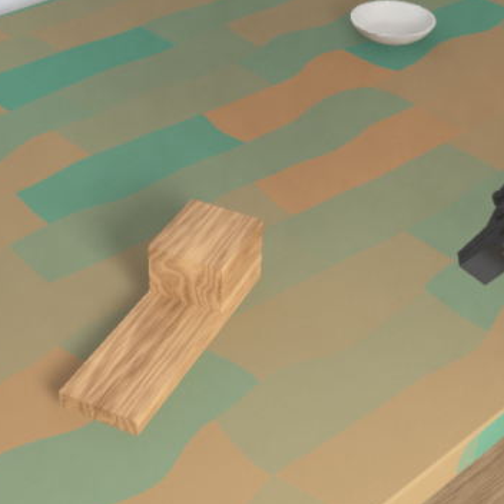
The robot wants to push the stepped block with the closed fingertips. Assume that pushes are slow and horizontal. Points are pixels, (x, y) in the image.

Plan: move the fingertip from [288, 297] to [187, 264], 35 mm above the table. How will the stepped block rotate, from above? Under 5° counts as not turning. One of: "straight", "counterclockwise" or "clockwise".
counterclockwise
